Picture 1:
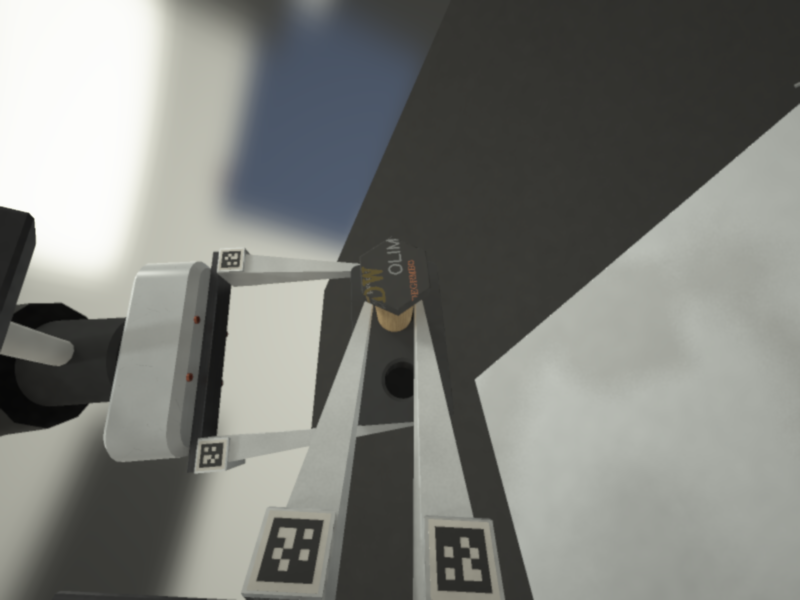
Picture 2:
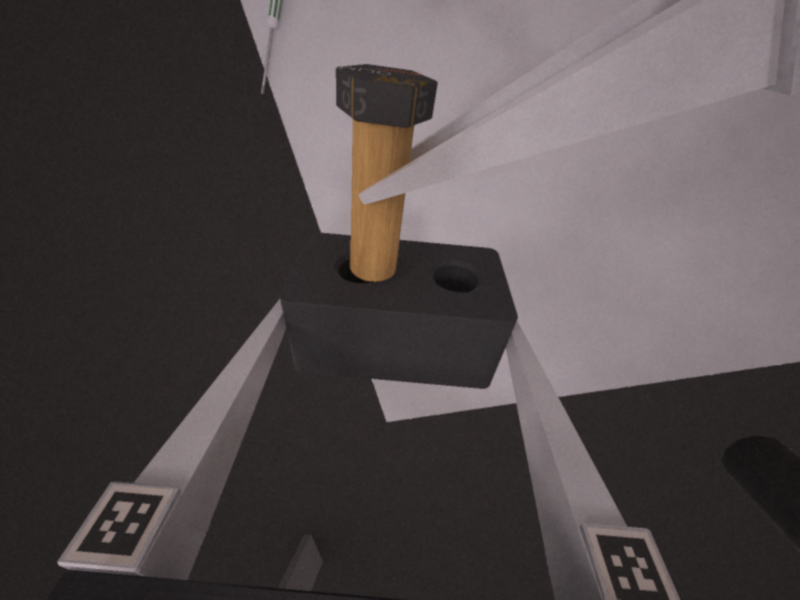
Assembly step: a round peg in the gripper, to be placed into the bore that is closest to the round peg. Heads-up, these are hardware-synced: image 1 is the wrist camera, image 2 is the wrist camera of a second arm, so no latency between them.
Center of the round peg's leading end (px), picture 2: x=373, y=269
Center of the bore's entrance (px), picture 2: x=361, y=266
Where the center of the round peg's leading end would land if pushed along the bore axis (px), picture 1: x=394, y=315
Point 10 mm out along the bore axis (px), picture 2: x=361, y=248
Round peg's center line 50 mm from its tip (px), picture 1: x=394, y=291
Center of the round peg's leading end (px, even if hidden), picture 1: x=394, y=315
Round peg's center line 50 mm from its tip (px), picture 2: x=380, y=161

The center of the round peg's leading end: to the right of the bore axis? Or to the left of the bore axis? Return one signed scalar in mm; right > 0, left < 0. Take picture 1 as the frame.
-1.6

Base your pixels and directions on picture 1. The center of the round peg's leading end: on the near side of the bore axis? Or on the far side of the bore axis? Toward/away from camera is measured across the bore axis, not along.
Near side

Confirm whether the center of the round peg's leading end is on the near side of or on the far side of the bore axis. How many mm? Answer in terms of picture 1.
Near side, 6.1 mm
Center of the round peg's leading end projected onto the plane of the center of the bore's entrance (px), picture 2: x=372, y=270

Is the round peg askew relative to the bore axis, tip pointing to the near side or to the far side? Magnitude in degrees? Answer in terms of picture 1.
Far side, 3 deg
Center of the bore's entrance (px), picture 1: x=397, y=307
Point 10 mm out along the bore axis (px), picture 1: x=398, y=302
